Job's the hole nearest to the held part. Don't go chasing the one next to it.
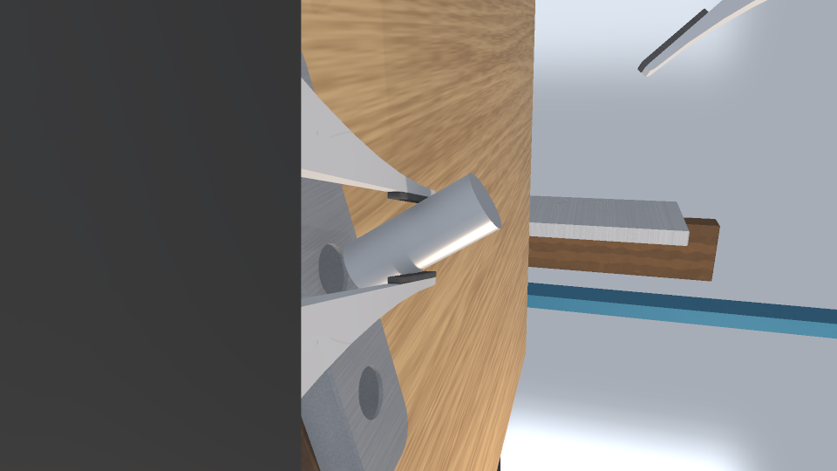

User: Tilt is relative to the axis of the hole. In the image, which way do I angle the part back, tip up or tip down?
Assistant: Tip up
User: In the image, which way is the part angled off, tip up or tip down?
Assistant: Tip down
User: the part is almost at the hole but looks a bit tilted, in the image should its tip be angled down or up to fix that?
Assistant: its tip should be angled up.
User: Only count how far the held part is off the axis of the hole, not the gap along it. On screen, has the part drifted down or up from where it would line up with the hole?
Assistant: Down
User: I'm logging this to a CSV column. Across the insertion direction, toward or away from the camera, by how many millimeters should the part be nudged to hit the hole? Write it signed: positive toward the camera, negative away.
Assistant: -3
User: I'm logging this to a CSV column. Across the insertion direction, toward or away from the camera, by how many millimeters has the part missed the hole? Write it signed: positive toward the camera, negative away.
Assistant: 3
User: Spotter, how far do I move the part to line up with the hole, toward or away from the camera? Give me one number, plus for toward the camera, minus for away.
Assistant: -3 mm
